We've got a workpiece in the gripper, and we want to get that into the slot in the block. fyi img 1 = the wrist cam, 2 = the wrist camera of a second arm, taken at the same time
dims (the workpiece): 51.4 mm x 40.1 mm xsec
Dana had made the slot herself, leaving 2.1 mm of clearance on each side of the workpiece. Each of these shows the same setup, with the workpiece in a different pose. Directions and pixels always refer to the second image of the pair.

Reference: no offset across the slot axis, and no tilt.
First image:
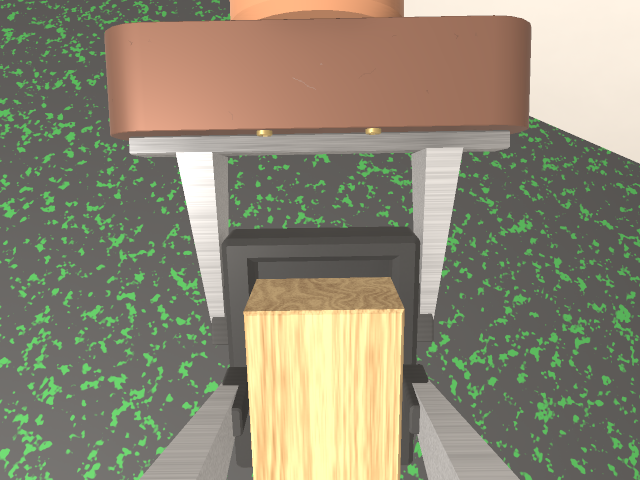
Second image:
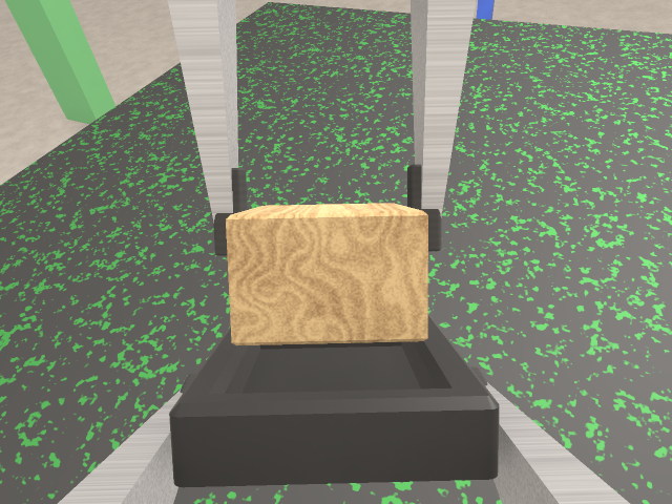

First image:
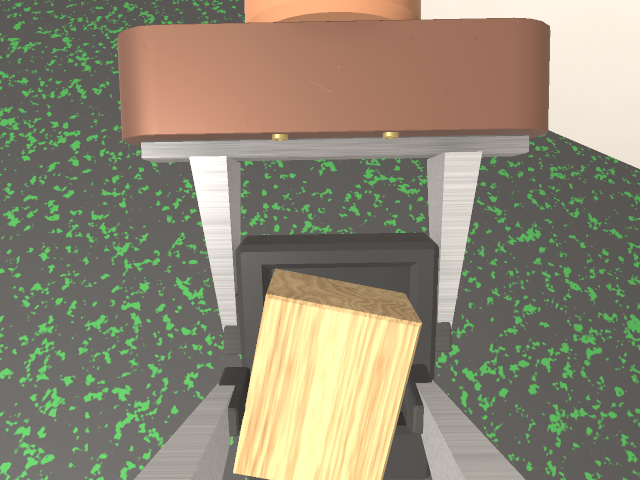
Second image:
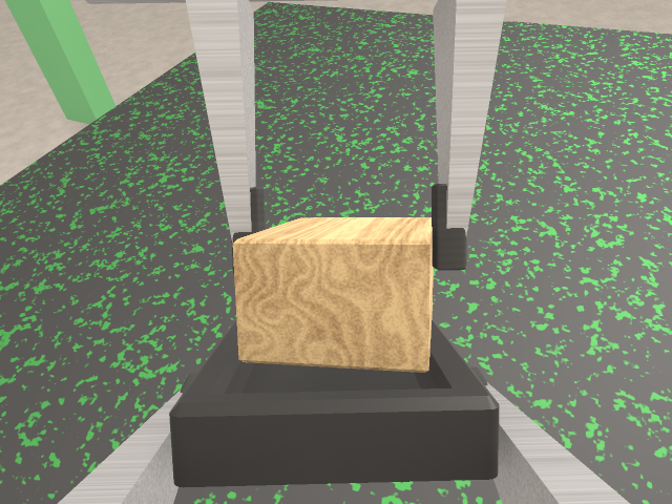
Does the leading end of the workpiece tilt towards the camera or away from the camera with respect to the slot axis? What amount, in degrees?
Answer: 1.4° away

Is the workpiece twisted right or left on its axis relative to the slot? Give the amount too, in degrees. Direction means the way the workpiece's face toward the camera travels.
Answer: 12.3° left

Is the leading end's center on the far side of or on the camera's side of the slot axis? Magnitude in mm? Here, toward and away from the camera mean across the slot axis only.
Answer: 0.1 mm to the camera's side

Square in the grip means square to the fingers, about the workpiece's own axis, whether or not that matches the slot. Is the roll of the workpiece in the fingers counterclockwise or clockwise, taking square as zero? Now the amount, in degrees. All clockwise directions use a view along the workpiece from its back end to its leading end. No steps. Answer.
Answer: 12.3° clockwise
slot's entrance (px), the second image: (330, 344)

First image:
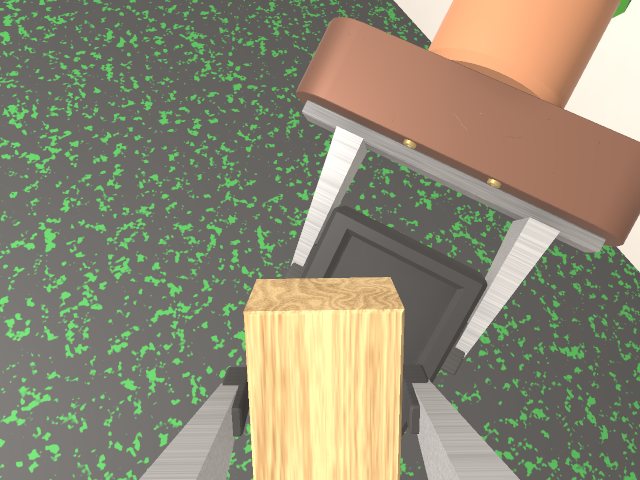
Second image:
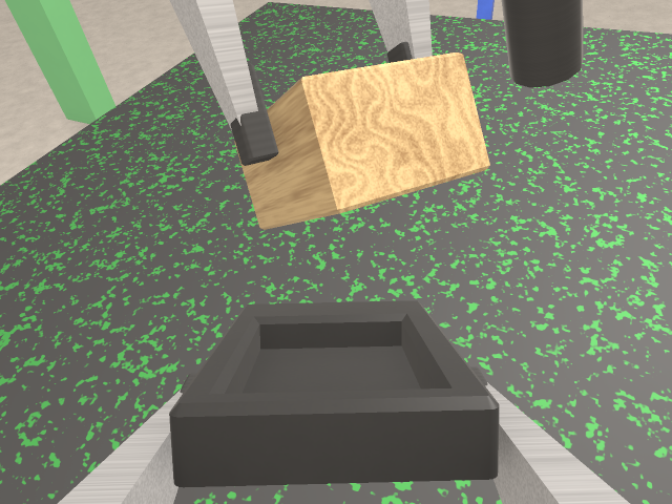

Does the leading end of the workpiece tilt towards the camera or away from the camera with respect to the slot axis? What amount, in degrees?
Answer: 1.1° towards

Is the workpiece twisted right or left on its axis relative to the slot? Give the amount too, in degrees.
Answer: 25.9° right

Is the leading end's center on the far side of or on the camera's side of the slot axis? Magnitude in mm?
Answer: 4.2 mm to the far side

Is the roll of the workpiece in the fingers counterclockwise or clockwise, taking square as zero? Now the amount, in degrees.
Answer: 0.0°
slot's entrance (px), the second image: (330, 344)

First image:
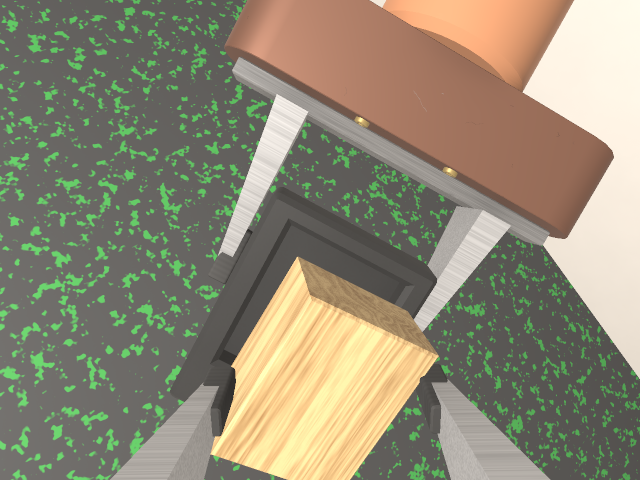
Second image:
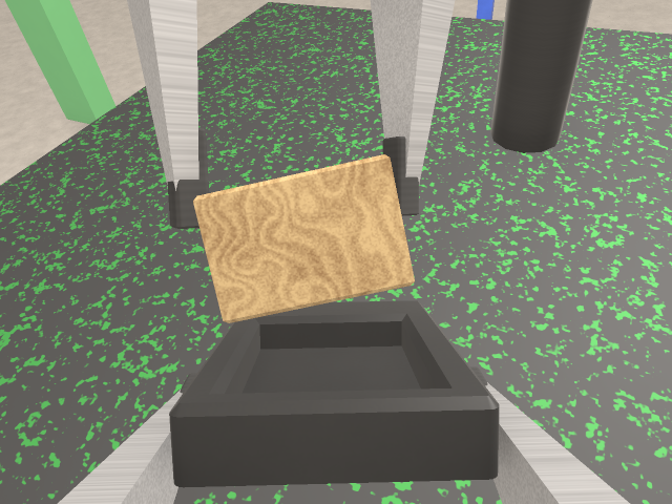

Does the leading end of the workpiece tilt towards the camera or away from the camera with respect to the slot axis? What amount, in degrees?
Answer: 0.7° towards

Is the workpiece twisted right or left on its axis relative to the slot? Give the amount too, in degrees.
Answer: 2.0° left

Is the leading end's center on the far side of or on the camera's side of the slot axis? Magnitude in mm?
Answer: 0.8 mm to the far side

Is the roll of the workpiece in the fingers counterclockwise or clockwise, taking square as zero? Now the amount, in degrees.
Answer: 32.1° clockwise
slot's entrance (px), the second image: (330, 344)
